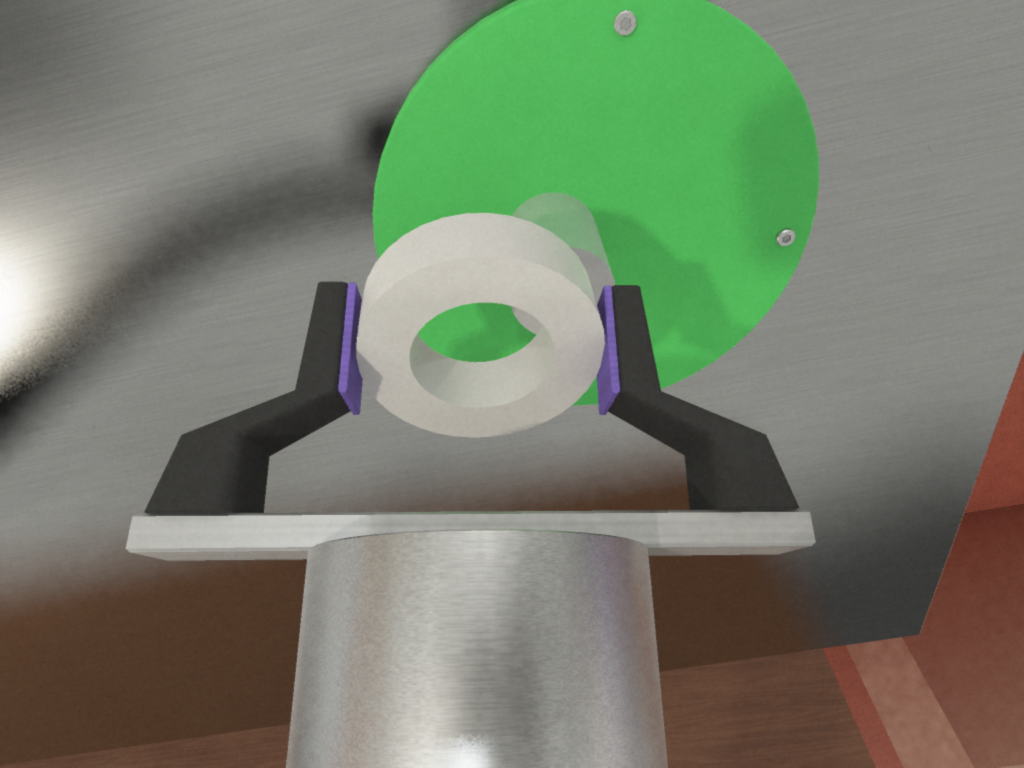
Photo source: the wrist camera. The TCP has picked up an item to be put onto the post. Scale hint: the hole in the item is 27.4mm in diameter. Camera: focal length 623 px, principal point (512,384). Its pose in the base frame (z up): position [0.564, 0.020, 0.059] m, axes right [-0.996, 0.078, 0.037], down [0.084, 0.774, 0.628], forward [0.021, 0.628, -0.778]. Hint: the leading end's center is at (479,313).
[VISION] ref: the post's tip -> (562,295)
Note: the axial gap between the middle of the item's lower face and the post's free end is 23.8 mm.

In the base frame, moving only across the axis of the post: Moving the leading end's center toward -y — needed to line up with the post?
No

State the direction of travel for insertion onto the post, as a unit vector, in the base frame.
[0.00, 0.00, -1.00]

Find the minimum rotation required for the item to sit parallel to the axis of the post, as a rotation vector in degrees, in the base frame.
[7, 2, 0]

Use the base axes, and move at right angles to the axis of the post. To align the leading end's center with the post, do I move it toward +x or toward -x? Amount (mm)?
-x, 19 mm

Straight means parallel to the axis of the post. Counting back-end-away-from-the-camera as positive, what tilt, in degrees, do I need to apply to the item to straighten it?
-7 degrees

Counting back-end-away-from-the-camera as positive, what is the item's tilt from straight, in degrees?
7 degrees

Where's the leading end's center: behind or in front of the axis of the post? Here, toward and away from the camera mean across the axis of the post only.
In front

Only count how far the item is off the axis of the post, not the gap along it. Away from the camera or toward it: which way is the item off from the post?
toward
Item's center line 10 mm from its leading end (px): (481,347)
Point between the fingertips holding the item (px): (481,300)
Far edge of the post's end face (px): (564,338)
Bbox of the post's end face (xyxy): [510, 247, 615, 338]
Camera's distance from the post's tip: 15.5 cm
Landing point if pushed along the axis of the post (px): (479,258)
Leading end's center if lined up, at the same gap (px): (573,352)
